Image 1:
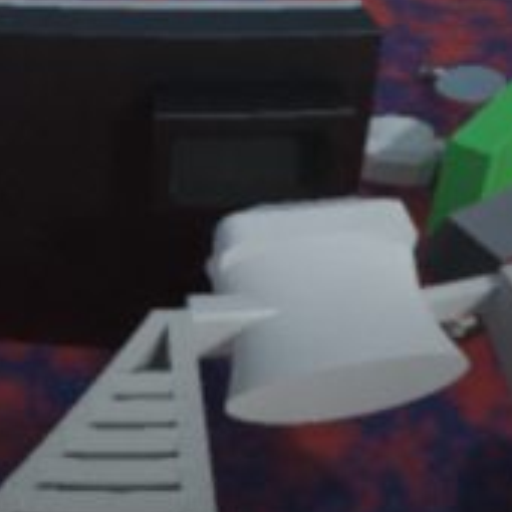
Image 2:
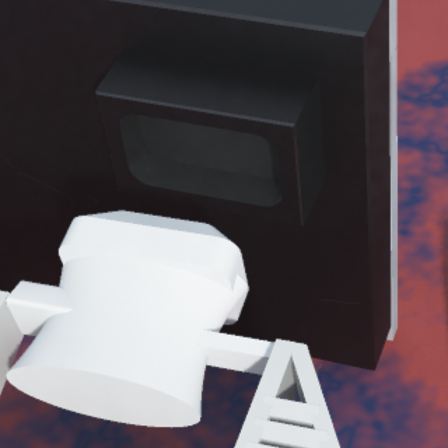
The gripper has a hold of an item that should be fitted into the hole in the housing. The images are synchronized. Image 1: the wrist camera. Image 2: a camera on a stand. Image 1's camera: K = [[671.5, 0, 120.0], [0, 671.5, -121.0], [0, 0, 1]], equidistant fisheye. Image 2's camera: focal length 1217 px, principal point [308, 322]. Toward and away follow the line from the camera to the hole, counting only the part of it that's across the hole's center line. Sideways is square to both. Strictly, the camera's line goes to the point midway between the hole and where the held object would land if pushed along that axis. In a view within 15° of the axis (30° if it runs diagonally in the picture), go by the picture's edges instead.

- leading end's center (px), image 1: [302, 224]
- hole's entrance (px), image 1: [252, 169]
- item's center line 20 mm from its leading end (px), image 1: [331, 318]
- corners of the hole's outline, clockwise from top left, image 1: [173, 132], [336, 127], [324, 201], [169, 206]
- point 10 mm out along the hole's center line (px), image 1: [259, 199]
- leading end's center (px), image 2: [169, 235]
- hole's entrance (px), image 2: [200, 161]
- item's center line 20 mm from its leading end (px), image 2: [129, 330]
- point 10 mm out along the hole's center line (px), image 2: [181, 196]
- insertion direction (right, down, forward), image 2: [0.31, -0.73, 0.61]
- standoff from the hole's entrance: 24.6 mm
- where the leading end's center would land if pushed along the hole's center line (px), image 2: [220, 144]
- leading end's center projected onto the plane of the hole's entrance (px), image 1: [277, 146]

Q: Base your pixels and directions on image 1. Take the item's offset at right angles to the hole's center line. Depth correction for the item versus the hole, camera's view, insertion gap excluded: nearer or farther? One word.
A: farther

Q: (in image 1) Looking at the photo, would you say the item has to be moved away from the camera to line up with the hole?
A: Yes

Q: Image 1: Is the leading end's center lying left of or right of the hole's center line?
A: right

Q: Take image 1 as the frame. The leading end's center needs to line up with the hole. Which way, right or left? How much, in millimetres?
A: 5.8 mm left

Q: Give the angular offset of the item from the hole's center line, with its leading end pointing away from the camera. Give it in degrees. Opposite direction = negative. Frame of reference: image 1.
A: -7

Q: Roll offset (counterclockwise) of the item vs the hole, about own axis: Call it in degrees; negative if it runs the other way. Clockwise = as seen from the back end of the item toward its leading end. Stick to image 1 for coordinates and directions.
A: 0

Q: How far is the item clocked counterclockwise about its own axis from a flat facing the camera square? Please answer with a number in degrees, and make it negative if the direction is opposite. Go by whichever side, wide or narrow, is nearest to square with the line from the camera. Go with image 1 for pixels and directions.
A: -20

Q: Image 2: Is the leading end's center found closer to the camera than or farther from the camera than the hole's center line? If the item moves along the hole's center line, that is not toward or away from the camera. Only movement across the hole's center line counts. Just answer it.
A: closer

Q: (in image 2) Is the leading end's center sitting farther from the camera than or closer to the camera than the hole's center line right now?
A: closer
